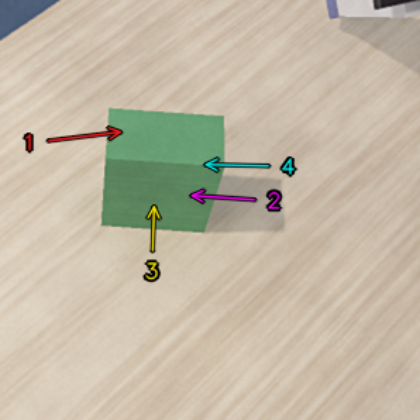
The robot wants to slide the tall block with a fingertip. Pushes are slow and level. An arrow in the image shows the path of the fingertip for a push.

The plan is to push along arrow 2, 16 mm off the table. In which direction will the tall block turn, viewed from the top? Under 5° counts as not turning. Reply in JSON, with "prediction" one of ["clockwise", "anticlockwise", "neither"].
{"prediction": "neither"}

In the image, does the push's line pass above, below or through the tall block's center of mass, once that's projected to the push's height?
Through it

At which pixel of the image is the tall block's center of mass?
[159, 173]

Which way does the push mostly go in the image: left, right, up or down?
left
